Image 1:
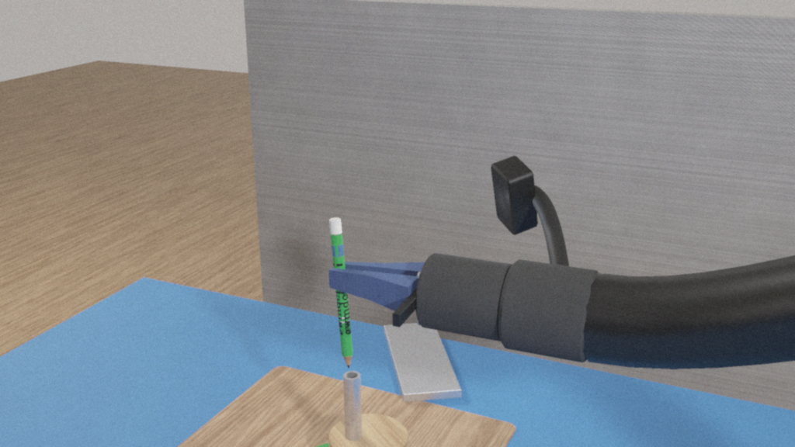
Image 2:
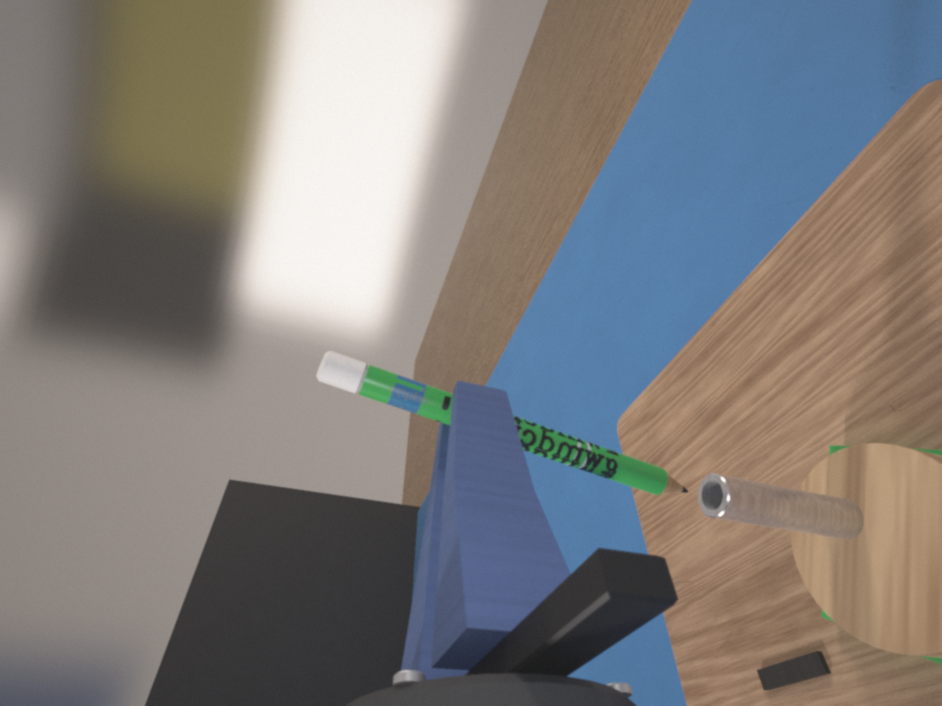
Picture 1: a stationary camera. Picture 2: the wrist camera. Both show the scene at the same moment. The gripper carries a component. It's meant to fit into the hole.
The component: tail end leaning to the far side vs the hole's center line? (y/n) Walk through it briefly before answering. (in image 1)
If it were straight, the component would be seen about 60° from end-on
It's seen about 67° from end-on
Its tail end leans 67 - 60 = 7° to the far side, so its leading end points to the near side
Final answer: yes
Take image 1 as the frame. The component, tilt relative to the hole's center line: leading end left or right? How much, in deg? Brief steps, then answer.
Leading end at (348, 367)
50 mm back along its center line: (343, 307)
If it were straight, that would be at (347, 310)
The difference has a component of 4.0 px left
At about 1.3 px/mm, that's 4.0 / 1.3 = 3.1 mm
Its tail end leans asin(3.1 / 50) = 4° that way, so its leading end points right
Final answer: right, 4 degrees
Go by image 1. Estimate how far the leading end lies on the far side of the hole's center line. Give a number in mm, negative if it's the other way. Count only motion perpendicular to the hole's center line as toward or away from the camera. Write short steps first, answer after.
Image 1: leading end at (348, 367), hole at (351, 375)
Image 2: leading end at (687, 491), hole at (712, 495)
Let g be the gap along the axis, d the offset away from image 1's camera, and s the offset to the right in image 1
s ≈ -2.3 mm
In image 1 it looks 5.7 mm out along the axis: 0.87 g + 0.5 d = 5.7
In image 2 it looks 0.2 mm across the axis (down is positive): -0.9 d + 0.44 s = 0.2
Solving: g = 7.3 mm, d = -1.3 mm
Final answer: -1.3
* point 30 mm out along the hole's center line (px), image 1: (350, 341)
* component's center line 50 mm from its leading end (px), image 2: (551, 444)
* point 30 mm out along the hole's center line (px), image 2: (631, 480)
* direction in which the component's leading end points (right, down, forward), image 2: [0.91, 0.34, 0.22]
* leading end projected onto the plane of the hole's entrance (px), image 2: (706, 494)
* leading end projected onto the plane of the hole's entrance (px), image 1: (348, 376)
